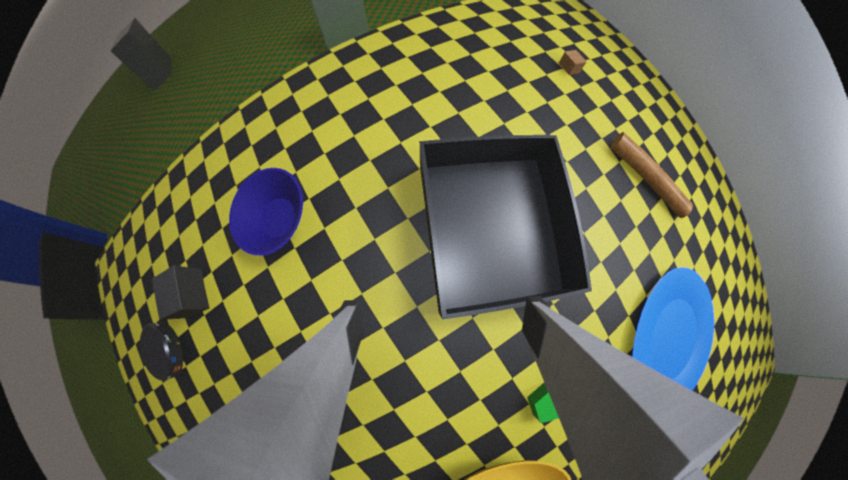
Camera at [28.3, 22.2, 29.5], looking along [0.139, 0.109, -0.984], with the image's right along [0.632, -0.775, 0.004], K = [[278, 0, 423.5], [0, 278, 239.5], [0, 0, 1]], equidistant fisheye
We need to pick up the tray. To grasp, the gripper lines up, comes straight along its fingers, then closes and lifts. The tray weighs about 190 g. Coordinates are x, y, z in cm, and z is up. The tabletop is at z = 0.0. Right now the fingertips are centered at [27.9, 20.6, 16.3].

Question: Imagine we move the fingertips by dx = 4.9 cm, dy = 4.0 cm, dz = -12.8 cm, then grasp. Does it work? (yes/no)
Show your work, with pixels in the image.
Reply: Open fingertips: [391, 237] and [474, 237]
Their height above the table: 3.6 cm
Way in: clear.
The fingers overlap it by 2.8 cm from their tips.
Width at the pads: 0.6 cm
Once gripped, the pads press on it head-on.
Weight: about 190 g
Center of mass: [499, 224]
The pads can hold that.
Answer: yes
